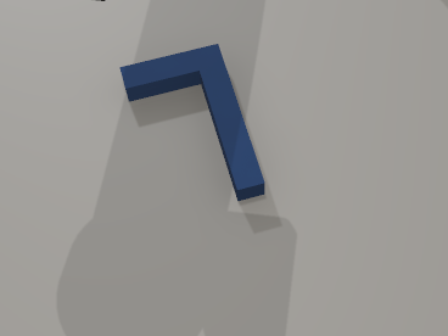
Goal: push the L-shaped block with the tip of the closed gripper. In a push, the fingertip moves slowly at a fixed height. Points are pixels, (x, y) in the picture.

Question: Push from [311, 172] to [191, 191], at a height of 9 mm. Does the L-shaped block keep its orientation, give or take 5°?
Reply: No.

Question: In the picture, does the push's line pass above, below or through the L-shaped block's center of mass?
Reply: Below it

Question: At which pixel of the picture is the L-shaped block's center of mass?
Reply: [206, 105]

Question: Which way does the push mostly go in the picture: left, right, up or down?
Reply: left
